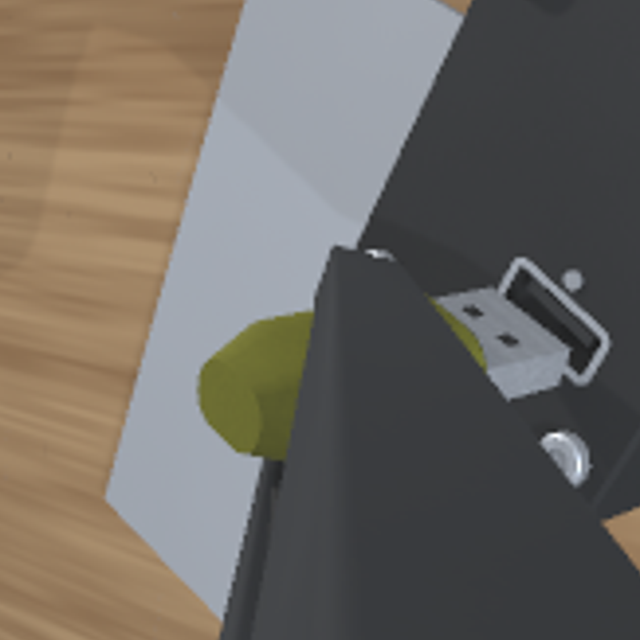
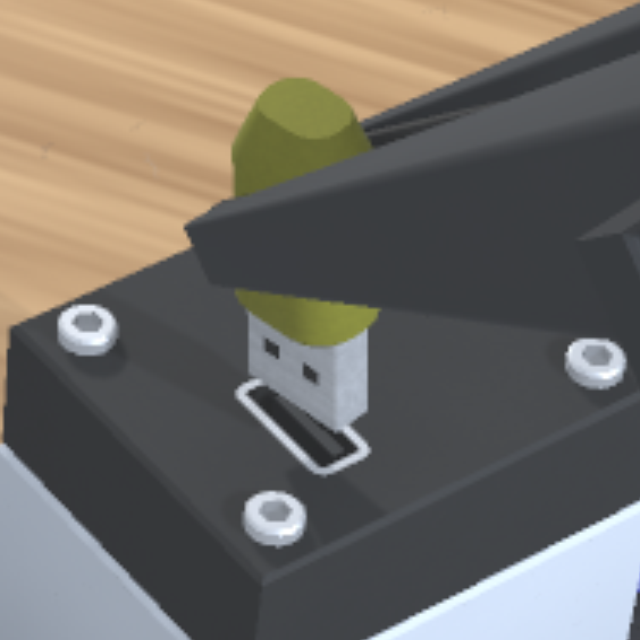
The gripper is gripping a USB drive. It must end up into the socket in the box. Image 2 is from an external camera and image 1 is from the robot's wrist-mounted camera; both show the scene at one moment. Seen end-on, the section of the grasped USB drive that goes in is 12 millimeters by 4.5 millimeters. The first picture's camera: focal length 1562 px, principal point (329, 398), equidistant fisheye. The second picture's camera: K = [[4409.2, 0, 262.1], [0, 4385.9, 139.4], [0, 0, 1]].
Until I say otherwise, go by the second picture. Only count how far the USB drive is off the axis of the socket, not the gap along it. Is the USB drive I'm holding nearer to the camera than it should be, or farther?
It's nearer than it should be.

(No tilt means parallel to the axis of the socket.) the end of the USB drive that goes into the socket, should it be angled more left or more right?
left

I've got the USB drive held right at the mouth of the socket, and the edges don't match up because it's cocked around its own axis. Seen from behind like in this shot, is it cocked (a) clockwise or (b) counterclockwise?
b

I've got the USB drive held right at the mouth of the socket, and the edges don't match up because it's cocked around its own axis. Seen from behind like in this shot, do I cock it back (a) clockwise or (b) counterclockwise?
a
